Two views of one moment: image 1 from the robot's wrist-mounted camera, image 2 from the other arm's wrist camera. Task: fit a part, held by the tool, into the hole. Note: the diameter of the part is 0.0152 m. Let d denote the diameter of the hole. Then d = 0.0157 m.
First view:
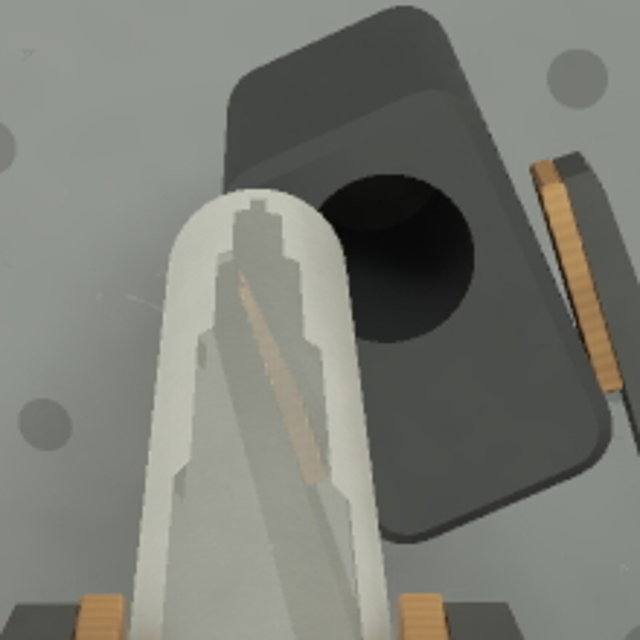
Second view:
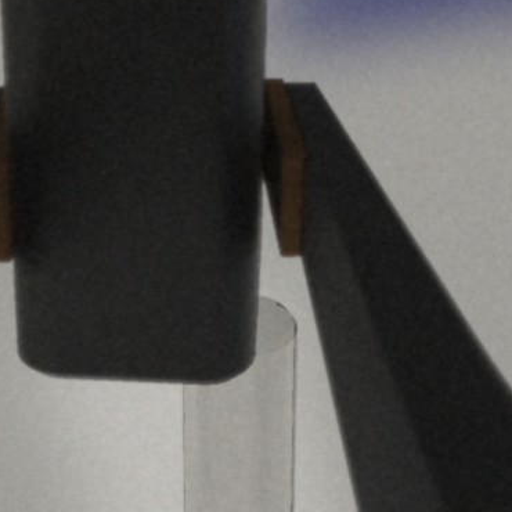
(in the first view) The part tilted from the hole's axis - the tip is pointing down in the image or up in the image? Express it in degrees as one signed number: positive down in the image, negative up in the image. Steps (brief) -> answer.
Tip at (257, 272)
50 mm back along its center line: (259, 477)
If it were straight, that would be at (256, 454)
The difference has a component of 22.3 px down in the image
At about 14.05 px/mm, that's 22.3 / 14.05 = 1.6 mm
Its back end leans asin(1.6 / 50) = 2° that way, so its tip points up in the image
Final answer: -2

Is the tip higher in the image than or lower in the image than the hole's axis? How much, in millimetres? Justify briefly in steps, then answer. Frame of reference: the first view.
Tip at (257, 272), hole at (388, 259)
Gap along the axis ≈ 11.5 mm
Pushed straight in, it lands at (257, 240)
Its miss has a component of 19.5 px up in the image
Scale that way ≈ 10.84 px/mm
Offset = 19.5 / 10.84 = 1.8 mm
Final answer: higher, 1.8 mm

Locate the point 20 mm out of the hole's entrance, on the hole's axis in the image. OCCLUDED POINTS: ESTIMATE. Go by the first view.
(399, 317)

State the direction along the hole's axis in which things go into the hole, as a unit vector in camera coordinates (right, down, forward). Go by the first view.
[-0.02, -0.31, 0.95]

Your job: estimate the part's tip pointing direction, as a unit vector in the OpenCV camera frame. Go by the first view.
[-0.03, -0.34, 0.94]

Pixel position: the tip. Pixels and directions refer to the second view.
(239, 318)

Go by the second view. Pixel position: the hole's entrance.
(157, 262)

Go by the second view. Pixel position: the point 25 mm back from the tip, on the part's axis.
(238, 483)

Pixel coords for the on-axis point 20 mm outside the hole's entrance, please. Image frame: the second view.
(159, 400)

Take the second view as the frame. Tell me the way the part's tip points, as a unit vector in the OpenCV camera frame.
[-0.01, -0.96, -0.28]

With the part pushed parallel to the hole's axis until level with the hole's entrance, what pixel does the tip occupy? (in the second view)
(240, 239)

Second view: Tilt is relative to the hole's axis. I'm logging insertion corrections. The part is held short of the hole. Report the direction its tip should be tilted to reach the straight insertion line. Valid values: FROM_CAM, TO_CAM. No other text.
TO_CAM

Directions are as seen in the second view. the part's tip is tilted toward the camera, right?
no

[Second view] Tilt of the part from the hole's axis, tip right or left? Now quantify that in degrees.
0°
